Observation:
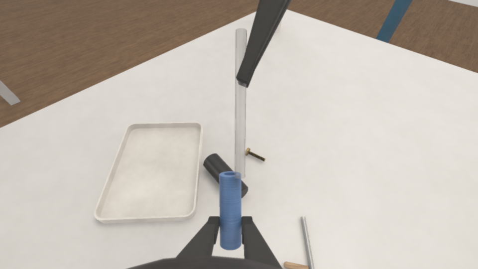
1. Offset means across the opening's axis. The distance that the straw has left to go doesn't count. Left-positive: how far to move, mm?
6.3 mm
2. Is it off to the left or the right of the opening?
right
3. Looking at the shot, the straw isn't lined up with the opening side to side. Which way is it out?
Right
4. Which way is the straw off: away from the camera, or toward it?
toward
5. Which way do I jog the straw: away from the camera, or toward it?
away
